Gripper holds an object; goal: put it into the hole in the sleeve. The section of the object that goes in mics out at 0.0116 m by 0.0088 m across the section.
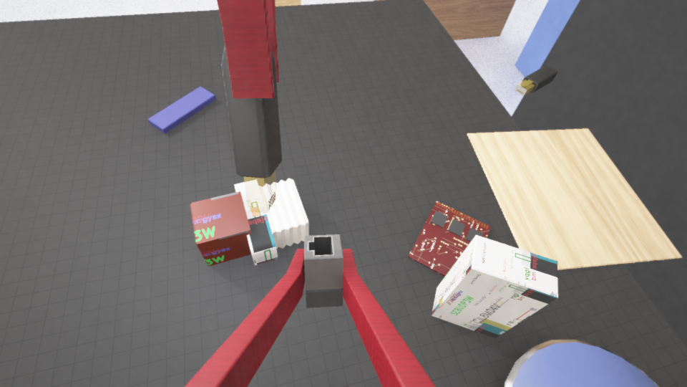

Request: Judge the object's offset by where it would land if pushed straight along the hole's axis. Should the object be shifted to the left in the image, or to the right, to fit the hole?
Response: It should be shifted to the right.

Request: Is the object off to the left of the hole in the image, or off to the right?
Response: It's off to the left.

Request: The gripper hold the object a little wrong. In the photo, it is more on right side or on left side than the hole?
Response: Left side

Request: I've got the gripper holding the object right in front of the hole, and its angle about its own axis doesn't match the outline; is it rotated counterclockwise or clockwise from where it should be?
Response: It's rotated 13° clockwise from where it should be.
